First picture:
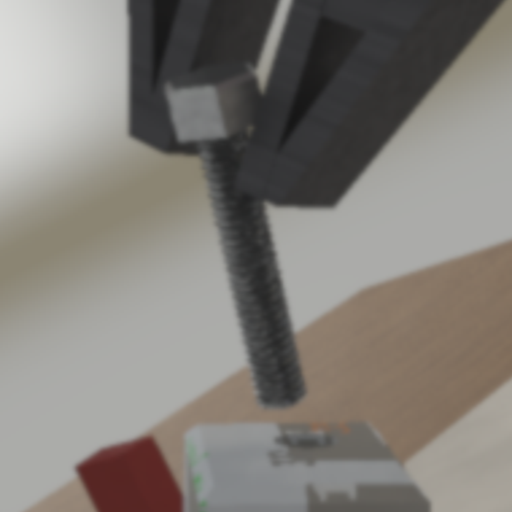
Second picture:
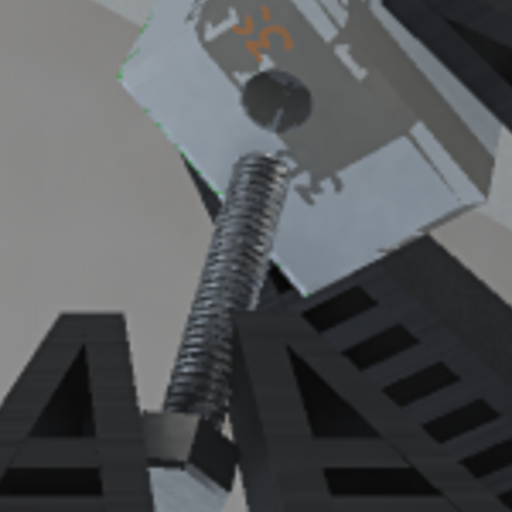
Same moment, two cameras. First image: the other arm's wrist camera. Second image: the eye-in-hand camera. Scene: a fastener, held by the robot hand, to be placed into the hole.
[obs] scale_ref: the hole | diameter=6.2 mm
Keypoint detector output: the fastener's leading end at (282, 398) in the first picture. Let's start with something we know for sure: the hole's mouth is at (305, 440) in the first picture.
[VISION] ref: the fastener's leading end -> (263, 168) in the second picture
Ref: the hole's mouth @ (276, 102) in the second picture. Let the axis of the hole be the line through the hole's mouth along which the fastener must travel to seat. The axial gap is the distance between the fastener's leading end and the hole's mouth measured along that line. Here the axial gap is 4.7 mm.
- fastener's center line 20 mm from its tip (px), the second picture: (207, 364)
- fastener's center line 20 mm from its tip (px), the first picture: (237, 199)

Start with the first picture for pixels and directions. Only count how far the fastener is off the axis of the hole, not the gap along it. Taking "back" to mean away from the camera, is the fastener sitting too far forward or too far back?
too far forward

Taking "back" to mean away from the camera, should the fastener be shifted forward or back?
back

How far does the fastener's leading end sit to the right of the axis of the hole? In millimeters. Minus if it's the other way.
-2.2

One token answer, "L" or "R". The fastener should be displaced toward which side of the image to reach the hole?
R

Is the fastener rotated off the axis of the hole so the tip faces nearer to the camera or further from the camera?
further

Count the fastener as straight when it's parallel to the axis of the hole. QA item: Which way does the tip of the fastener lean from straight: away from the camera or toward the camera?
The tip leans 15° away from the camera.
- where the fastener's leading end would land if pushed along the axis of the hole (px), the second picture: (273, 140)
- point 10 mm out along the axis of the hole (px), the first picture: (305, 337)
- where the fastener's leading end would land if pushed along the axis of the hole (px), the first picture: (282, 447)

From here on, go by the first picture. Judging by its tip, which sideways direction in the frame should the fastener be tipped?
Left

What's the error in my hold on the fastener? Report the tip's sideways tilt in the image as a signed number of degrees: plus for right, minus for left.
11°
